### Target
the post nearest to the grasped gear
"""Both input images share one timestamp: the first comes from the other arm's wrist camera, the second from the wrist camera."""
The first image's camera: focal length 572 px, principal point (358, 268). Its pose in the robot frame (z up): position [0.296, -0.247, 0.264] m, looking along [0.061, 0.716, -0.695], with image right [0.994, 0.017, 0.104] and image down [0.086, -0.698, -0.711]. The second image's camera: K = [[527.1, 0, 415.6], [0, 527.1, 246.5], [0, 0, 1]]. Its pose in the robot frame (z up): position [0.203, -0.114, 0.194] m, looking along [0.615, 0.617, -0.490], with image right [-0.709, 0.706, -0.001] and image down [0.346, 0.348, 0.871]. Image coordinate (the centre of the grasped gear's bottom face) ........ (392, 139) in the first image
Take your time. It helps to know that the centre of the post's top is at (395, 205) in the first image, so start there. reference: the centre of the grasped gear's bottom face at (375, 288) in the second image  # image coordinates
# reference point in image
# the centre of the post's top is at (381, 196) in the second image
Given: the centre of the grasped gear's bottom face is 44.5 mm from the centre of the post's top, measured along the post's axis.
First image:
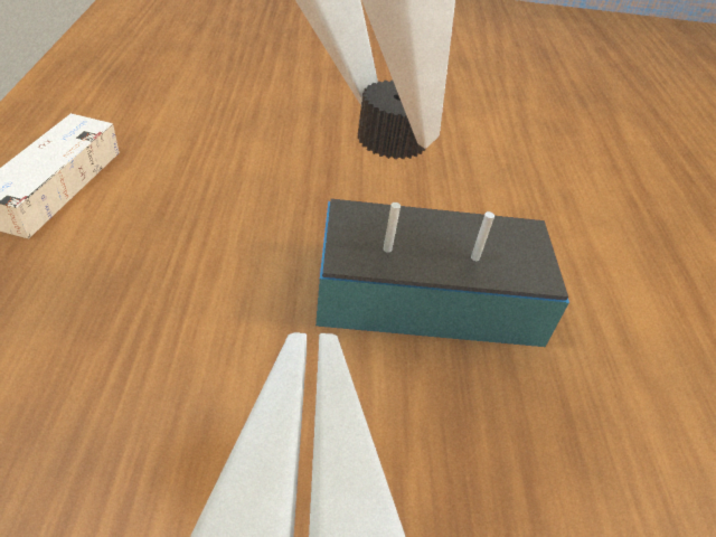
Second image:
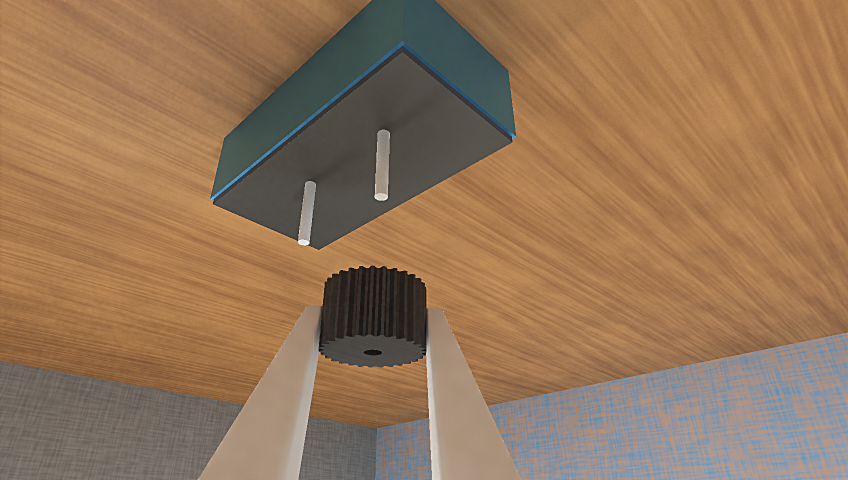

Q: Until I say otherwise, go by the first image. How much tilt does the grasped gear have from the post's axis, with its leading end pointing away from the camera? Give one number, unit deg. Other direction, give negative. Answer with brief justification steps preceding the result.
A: Leading end at (392, 139)
20 mm back along its center line: (399, 100)
If it were straight, that would be at (398, 100)
The difference has a component of 0.2 px away from the camera
At about 1.08 px/mm, that's 0.2 / 1.08 = 0.2 mm
Its tail end leans asin(0.2 / 20) = 1° that way, so its leading end points towards the camera
Answer: -1
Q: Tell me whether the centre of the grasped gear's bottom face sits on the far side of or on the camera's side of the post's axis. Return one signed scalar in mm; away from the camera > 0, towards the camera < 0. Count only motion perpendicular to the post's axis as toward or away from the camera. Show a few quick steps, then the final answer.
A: The first image: leading end at (392, 139), post at (395, 205)
The second image: leading end at (375, 288), post at (381, 196)
Let g be the gap along the axis, d the offset away from the first image's camera, and s the offset to the right in the first image
s ≈ -7.6 mm
In the first image it looks 29.7 mm out along the axis: 0.8 g + 0.6 d + 0.01 s = 29.7
In the second image it looks -0.6 mm across the axis (right is positive): 0.67 d - 0.74 s = -0.6
Solving: g = 44.2 mm, d = -9.3 mm
Answer: -9.3
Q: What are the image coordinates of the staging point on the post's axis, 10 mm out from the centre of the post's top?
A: (398, 190)
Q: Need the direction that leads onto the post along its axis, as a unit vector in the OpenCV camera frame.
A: [-0.10, 0.71, 0.70]
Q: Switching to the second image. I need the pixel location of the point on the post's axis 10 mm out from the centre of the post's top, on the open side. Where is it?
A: (380, 218)
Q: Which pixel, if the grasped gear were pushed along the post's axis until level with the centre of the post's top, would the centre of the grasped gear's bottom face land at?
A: (380, 178)
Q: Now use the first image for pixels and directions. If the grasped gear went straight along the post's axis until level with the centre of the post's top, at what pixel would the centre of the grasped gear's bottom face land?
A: (379, 213)
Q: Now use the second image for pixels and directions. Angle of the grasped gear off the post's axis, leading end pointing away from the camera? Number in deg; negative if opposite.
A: -1
